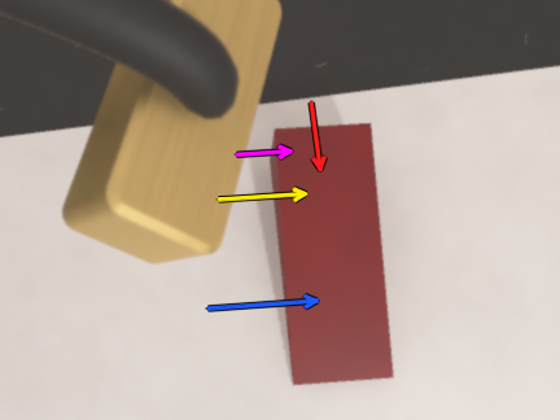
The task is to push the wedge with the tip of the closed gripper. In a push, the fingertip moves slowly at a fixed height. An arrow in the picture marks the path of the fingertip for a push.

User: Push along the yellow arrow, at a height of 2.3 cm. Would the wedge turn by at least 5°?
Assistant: Yes
